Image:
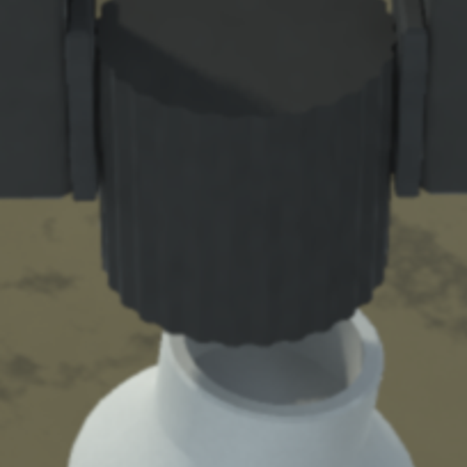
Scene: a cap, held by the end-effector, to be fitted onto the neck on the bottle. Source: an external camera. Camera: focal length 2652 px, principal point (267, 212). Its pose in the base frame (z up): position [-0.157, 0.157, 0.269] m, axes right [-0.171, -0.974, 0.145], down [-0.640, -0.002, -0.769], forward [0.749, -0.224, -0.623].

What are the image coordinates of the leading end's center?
(244, 255)
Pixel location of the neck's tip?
(274, 342)
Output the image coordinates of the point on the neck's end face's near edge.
(261, 413)
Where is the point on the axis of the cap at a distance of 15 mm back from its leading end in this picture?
(245, 135)
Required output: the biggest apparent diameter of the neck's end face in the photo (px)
213
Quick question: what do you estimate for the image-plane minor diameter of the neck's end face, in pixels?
140
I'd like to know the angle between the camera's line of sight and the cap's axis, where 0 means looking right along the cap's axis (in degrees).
52
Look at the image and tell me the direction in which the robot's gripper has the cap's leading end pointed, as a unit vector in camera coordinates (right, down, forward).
[-0.01, 0.80, 0.61]
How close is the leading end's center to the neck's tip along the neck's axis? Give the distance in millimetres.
13 mm
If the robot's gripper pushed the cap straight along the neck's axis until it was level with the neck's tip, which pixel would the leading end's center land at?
(228, 345)
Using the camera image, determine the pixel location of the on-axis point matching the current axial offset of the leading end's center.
(292, 251)
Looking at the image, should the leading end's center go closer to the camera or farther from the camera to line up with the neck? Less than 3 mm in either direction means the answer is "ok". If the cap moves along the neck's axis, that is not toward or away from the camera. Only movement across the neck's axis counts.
ok
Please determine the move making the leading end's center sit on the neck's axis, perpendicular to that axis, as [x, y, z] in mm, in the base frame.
[0.5, -5.1, 0.0]
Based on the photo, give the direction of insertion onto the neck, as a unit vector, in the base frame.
[0.00, 0.00, -1.00]
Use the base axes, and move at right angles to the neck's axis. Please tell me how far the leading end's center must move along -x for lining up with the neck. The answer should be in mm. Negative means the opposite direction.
0
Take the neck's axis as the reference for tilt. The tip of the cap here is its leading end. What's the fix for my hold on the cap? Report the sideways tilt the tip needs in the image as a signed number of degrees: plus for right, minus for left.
-8°
